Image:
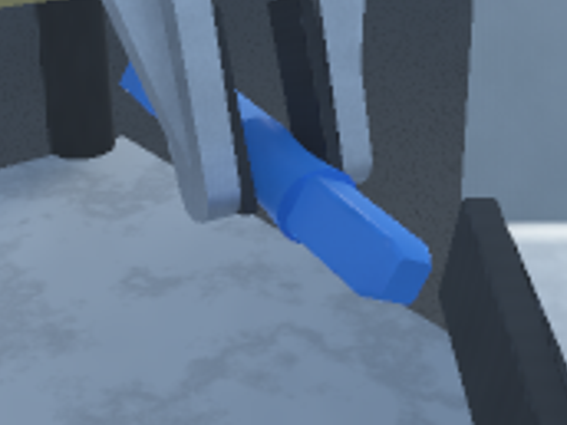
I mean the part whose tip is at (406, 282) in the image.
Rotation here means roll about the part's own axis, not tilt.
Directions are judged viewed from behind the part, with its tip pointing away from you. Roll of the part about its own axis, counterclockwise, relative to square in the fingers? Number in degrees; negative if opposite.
+27
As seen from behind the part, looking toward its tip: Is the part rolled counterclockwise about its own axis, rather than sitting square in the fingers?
yes
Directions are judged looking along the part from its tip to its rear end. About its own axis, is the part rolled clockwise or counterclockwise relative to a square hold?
clockwise
